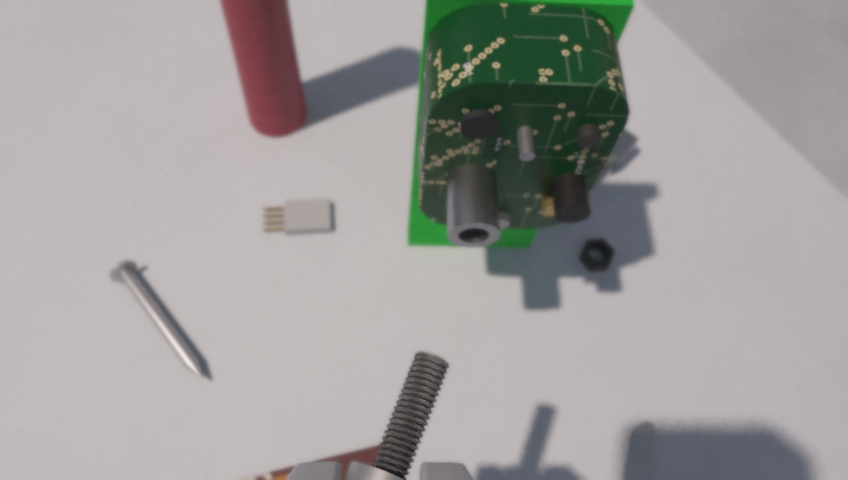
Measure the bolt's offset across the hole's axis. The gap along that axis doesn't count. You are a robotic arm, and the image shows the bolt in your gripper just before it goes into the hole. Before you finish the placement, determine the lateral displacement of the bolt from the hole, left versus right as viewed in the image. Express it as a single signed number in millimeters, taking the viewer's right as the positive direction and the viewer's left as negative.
-8.2 mm

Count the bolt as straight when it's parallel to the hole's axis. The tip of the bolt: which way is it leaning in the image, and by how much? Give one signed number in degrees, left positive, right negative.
-21°

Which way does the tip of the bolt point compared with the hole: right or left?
Right

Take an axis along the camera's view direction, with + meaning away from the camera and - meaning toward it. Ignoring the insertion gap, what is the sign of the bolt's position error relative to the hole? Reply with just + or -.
-

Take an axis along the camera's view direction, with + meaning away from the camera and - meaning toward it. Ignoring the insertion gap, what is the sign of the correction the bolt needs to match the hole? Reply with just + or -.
+

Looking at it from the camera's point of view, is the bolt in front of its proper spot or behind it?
front
